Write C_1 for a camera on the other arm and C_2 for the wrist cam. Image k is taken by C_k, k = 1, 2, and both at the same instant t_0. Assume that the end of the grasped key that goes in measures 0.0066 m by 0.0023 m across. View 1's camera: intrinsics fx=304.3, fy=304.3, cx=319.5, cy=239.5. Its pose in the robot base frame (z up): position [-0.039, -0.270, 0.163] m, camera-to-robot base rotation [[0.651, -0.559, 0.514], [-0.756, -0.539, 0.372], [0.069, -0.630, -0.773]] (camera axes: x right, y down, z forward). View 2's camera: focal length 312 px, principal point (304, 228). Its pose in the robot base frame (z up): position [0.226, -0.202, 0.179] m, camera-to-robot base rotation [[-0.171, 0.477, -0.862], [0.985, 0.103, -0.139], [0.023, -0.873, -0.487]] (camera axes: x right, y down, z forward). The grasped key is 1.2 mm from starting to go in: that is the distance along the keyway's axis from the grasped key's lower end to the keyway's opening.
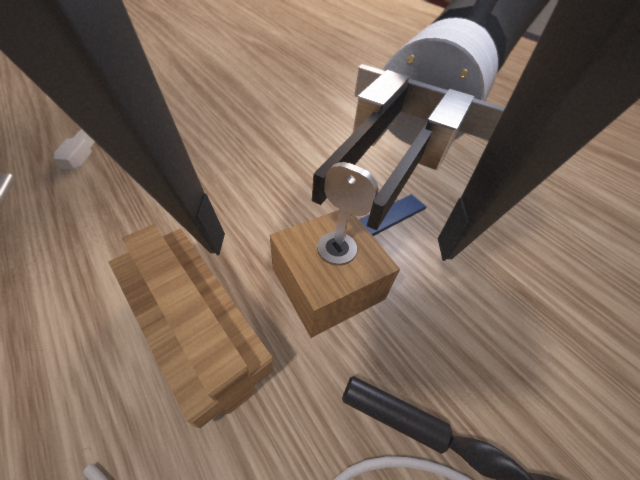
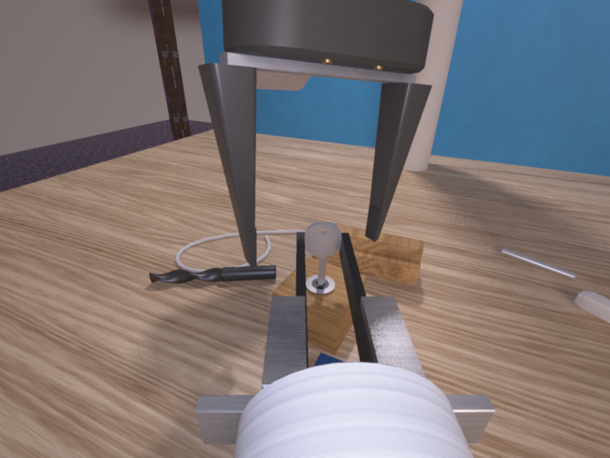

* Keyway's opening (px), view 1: (337, 247)
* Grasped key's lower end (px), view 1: (340, 242)
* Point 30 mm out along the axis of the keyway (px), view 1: (344, 206)
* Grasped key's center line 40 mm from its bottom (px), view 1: (351, 185)
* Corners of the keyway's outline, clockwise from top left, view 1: (331, 243), (336, 241), (343, 250), (338, 252)
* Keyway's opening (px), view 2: (320, 283)
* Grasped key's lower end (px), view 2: (320, 284)
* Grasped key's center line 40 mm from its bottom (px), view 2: (323, 236)
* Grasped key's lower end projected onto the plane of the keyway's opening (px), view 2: (320, 285)
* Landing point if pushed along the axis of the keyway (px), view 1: (339, 244)
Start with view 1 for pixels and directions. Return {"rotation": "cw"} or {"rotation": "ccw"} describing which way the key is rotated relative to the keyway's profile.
{"rotation": "ccw"}
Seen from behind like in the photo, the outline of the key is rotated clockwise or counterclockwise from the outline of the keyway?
counterclockwise
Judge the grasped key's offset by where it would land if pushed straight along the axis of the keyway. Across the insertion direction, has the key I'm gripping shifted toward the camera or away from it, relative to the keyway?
It has shifted away from the camera.
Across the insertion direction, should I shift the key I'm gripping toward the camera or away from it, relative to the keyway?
I should shift it toward the camera.
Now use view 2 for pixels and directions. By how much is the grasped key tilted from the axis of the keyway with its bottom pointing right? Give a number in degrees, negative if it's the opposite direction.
0
